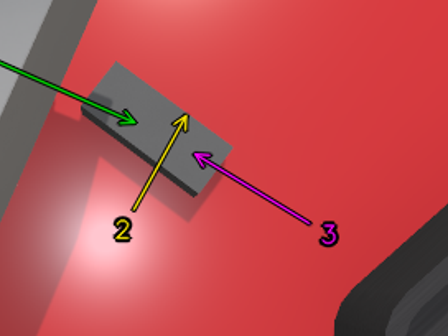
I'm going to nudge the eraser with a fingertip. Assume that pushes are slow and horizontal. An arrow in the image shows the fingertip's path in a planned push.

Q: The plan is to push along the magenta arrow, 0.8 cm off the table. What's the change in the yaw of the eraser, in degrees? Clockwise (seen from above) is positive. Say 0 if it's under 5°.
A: 0
